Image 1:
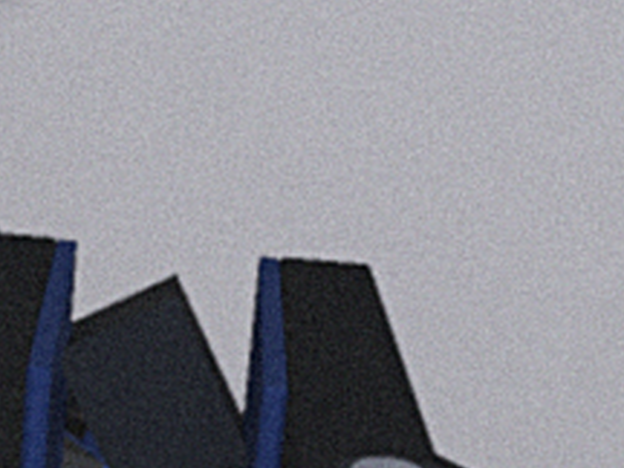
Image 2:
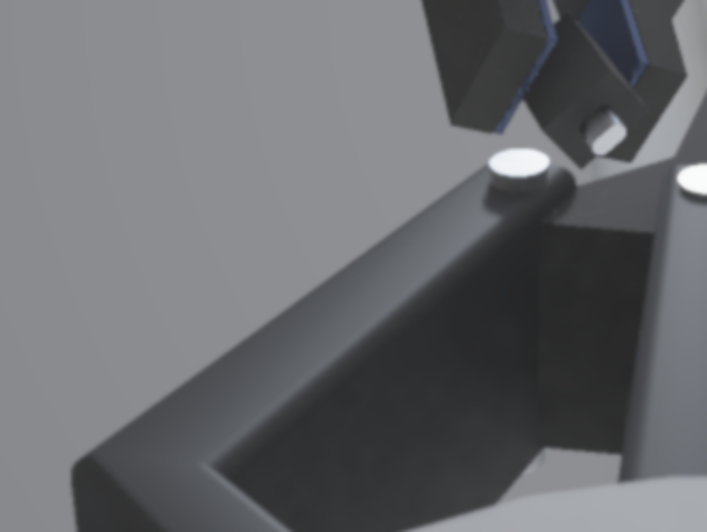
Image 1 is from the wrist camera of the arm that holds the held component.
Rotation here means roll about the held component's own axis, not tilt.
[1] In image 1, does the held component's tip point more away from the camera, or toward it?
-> Away
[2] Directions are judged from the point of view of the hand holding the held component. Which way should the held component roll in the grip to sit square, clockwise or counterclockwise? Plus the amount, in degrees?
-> 30 degrees clockwise
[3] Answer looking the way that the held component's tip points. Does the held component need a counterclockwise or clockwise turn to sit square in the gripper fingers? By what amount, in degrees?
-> 30 degrees clockwise
